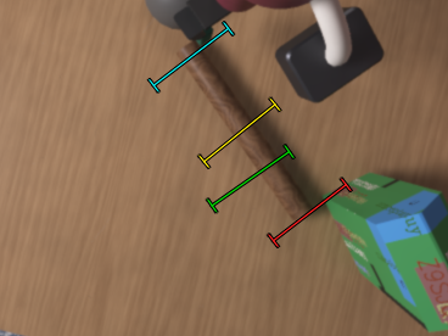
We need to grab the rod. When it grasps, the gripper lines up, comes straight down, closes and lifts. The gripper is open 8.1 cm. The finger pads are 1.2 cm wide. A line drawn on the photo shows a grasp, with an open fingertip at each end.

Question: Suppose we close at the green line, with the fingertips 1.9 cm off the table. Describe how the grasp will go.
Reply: A finger catches its edge, and pushes it aside.
